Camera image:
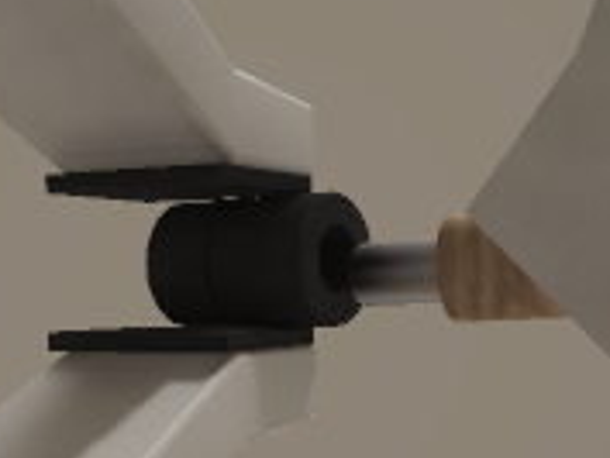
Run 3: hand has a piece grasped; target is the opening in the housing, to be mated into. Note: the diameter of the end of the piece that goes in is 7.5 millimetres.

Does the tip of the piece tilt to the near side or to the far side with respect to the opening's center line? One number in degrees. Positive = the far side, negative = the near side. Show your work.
If it were straight, the piece would be seen about 58° from end-on
It's seen about 55° from end-on
Its rear end leans 58 - 55 = 3° to the near side, so its tip points to the far side
=> 3
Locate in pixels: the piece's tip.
(364, 274)
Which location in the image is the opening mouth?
(338, 259)
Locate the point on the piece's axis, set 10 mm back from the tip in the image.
(436, 269)
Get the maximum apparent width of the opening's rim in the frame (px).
71
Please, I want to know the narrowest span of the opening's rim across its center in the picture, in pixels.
39
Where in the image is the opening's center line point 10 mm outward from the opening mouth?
(411, 256)
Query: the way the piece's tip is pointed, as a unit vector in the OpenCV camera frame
[-0.76, 0.05, 0.65]
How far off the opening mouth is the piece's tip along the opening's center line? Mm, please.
2.7 mm
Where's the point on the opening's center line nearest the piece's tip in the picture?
(357, 258)
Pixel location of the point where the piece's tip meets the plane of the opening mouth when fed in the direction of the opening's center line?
(345, 275)
